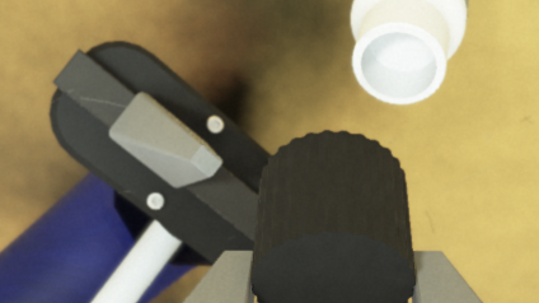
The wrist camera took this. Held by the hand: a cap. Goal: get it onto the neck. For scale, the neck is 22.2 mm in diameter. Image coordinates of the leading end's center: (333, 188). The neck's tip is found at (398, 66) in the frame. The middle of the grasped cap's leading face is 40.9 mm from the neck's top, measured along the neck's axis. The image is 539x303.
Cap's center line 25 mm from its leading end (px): (333, 284)
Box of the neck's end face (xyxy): [354, 25, 443, 103]
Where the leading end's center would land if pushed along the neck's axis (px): (364, 67)
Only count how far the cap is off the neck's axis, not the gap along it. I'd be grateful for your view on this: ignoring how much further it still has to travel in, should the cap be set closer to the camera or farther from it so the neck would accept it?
closer
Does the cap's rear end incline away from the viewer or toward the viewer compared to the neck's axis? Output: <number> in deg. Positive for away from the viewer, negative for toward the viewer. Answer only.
-3
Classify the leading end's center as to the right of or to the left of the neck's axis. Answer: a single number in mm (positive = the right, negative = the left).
-8.0
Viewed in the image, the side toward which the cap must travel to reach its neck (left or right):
Right
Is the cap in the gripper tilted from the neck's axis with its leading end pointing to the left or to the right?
Left
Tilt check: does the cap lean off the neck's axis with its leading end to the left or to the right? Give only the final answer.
Left
